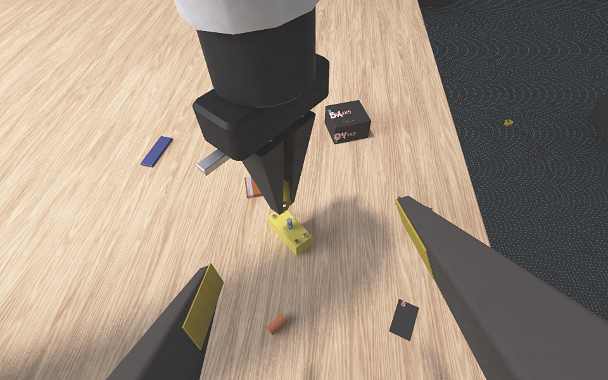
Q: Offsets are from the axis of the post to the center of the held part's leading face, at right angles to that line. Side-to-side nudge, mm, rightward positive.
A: 4 mm

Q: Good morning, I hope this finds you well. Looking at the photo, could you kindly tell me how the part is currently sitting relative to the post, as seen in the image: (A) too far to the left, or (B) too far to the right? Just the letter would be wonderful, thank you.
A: A

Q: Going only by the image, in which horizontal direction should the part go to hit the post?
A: Rightward

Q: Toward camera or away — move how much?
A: 4 mm toward the camera.

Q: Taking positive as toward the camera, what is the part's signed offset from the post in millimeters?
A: -4 mm

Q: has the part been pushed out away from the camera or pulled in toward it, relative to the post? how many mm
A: pushed out away from the camera, 4 mm
